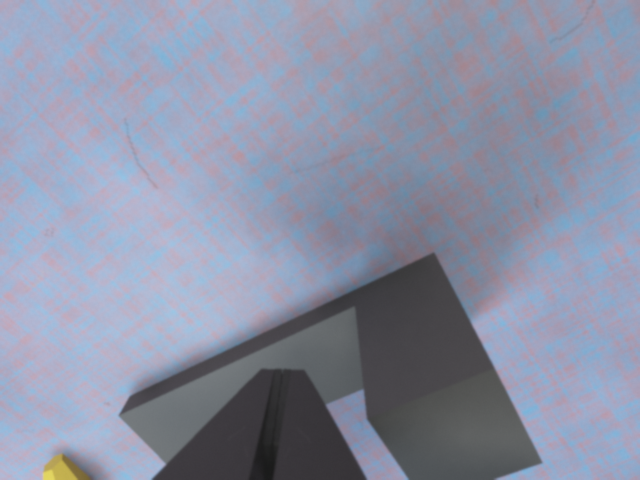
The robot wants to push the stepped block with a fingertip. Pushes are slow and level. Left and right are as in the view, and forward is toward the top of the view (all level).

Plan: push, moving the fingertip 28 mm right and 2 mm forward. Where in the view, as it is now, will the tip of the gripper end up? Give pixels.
[390, 387]

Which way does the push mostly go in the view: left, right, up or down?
right

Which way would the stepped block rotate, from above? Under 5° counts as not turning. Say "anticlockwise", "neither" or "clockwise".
clockwise

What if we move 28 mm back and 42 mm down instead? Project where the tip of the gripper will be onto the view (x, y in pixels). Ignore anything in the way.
[296, 365]

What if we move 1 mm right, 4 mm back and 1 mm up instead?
[286, 405]
